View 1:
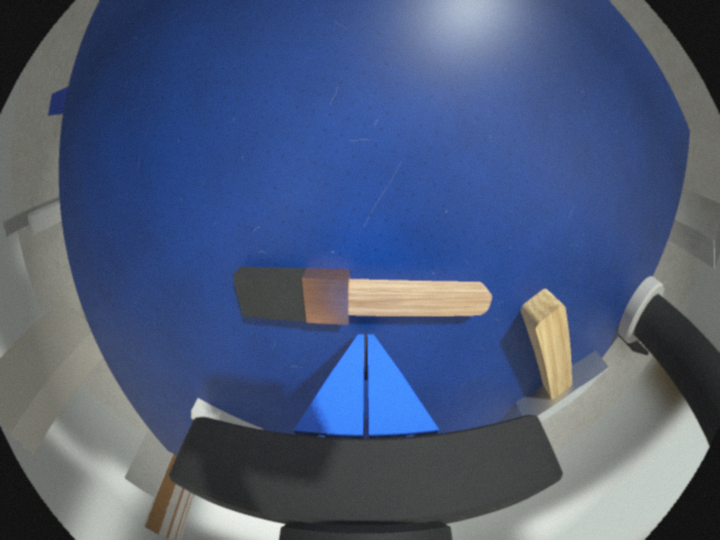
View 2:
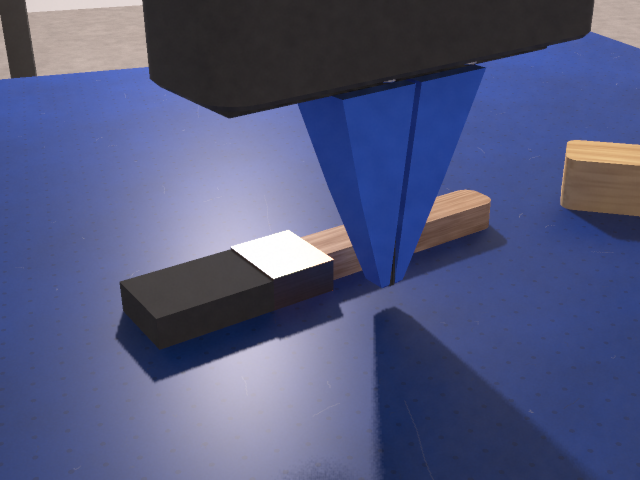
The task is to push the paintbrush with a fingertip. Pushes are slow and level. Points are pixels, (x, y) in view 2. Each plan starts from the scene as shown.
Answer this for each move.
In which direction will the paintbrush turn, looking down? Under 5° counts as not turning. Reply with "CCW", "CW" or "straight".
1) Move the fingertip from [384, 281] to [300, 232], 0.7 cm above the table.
CCW
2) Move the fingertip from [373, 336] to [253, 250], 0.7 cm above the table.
CW
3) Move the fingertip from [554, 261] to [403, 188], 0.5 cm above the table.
CCW
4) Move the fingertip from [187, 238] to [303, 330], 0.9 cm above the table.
CCW
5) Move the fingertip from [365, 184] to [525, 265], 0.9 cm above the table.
CW
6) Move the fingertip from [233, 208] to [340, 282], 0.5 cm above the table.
CCW
